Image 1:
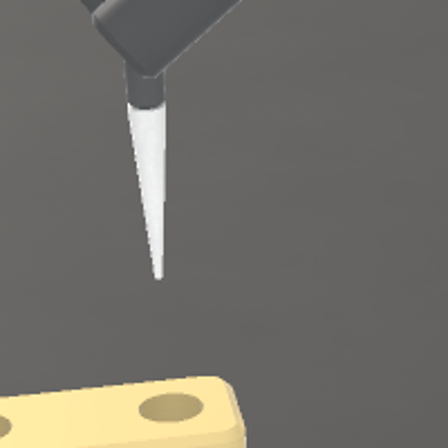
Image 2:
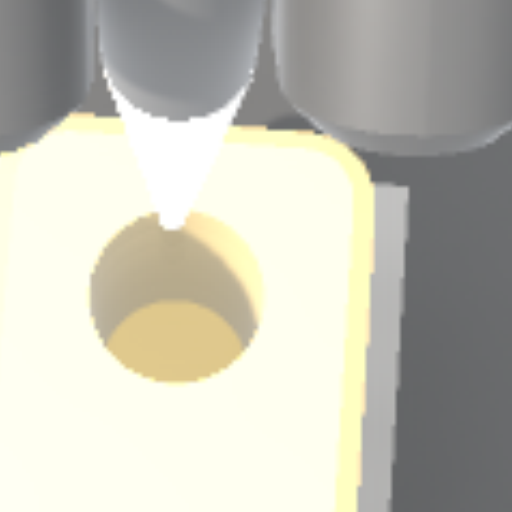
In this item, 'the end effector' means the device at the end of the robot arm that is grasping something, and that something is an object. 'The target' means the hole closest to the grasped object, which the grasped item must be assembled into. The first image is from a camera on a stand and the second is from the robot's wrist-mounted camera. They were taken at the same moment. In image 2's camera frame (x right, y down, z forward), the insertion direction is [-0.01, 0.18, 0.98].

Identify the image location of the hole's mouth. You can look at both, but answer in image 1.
[171, 407]
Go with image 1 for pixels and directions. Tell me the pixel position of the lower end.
[158, 277]
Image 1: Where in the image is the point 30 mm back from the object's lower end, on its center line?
[148, 132]
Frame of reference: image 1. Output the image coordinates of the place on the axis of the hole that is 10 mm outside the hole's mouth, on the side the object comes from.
[167, 362]
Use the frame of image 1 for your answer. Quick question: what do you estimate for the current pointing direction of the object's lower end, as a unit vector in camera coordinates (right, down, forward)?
[0.03, 0.91, 0.41]
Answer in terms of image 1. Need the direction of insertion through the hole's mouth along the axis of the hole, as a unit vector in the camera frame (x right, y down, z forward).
[0.03, 0.91, 0.41]
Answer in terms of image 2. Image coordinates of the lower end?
[172, 218]
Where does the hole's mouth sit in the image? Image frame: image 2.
[176, 295]
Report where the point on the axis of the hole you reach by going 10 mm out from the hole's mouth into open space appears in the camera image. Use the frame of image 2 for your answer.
[177, 268]
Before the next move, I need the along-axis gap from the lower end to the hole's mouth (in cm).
2.82 cm
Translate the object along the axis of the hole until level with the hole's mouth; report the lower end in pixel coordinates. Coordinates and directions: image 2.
[171, 304]
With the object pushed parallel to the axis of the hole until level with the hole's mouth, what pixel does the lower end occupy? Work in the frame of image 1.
[167, 407]
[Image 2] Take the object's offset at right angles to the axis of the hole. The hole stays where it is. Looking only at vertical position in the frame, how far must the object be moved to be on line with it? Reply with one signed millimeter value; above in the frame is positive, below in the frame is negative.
+0.6 mm
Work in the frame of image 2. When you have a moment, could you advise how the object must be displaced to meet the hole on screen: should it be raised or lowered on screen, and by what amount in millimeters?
Raised, 0.6 mm
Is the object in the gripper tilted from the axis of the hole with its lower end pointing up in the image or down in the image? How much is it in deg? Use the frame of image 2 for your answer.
0 degrees
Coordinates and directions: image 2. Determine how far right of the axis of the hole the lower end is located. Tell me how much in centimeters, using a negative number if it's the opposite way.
-0.04
